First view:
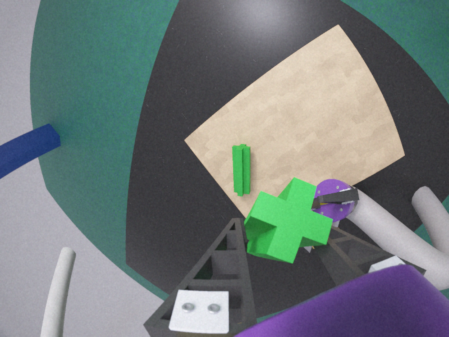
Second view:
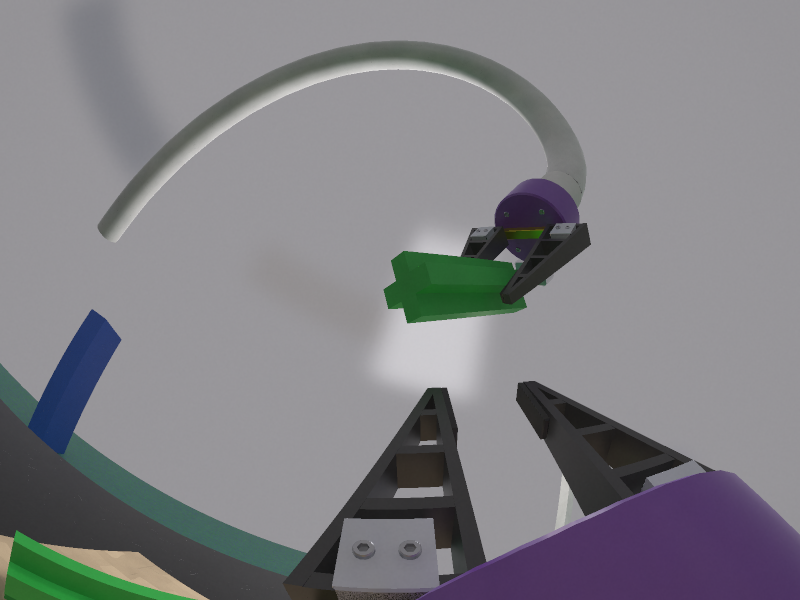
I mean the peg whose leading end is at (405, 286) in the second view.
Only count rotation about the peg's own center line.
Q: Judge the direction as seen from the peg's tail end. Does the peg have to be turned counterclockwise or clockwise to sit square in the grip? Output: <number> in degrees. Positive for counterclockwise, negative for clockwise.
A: 25.6
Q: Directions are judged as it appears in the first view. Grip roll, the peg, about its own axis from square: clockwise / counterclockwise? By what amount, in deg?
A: 25.6° clockwise
